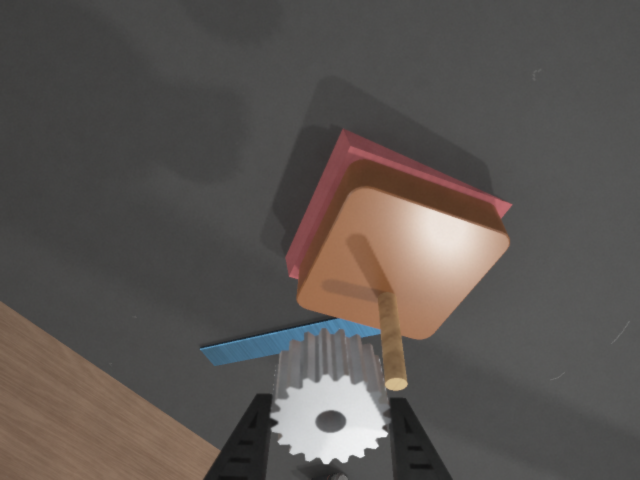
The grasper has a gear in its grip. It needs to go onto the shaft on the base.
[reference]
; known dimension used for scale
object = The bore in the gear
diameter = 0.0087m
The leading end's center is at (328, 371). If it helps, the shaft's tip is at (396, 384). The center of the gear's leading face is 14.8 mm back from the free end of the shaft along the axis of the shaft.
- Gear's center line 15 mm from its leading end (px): (330, 407)
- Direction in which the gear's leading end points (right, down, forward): [-0.01, -0.43, 0.90]
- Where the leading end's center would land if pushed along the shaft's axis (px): (329, 334)
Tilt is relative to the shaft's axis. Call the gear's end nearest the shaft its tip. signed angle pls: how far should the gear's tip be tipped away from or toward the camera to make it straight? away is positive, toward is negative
-15°
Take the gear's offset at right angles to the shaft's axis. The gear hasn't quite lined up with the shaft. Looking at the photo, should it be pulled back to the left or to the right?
It should be pulled back to the right.
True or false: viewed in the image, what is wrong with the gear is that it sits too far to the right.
False
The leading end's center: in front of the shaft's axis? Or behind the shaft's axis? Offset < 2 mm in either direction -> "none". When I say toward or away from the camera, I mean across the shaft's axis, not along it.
In front
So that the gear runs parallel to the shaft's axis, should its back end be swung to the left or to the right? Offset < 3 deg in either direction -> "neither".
Left
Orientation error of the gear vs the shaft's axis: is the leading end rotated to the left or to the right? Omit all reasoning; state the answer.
Left
